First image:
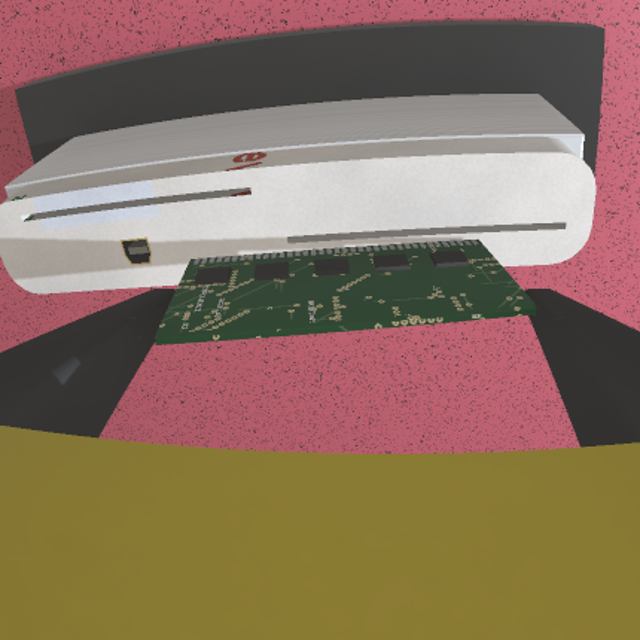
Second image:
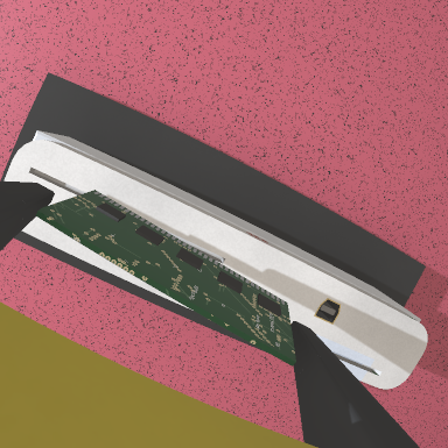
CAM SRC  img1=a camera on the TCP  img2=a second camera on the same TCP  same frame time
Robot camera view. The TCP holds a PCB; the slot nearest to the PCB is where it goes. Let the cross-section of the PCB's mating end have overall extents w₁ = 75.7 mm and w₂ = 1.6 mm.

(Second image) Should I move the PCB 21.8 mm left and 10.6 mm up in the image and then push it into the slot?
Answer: No. Tilt the PCB's back end 11.1° right and 2.7° up in the image, pivoting on its leading end. Twist it 3.3° counterclockwise, as seen from its back end. Then make that move, and slide it straight in.
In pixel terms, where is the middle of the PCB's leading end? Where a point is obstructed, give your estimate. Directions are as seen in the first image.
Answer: (336, 250)
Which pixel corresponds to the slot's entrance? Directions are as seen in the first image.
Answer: (428, 231)
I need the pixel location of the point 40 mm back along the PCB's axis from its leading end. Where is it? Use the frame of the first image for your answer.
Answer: (349, 324)
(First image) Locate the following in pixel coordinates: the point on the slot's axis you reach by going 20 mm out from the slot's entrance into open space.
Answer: (434, 270)
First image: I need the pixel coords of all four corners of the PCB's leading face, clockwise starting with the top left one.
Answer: (196, 258), (472, 239), (472, 244), (197, 264)
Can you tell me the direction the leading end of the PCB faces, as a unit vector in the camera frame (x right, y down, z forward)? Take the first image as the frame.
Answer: [-0.15, -0.42, 0.90]
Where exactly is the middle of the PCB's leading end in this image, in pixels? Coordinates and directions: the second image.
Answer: (190, 247)
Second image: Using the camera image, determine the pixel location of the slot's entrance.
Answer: (125, 214)
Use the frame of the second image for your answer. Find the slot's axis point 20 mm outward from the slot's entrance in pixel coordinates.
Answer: (118, 223)
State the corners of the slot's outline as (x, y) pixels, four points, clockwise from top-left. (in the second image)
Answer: (33, 168), (222, 257), (219, 262), (31, 173)
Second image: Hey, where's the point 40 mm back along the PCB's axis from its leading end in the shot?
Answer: (164, 288)
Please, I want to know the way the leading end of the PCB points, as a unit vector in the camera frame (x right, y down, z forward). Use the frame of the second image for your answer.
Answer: [0.11, -0.27, 0.96]
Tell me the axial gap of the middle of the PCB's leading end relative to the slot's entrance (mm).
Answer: 7.2 mm
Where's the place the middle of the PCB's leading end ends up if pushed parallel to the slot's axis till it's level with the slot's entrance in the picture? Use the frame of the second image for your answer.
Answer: (189, 243)
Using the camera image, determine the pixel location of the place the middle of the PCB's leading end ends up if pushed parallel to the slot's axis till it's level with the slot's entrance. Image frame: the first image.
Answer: (338, 237)
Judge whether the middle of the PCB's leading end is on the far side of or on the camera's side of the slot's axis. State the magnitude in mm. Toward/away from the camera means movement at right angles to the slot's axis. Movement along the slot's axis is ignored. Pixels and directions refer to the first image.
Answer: Far side, 1.9 mm
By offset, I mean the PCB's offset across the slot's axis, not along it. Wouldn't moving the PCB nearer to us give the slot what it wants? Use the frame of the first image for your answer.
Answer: Yes
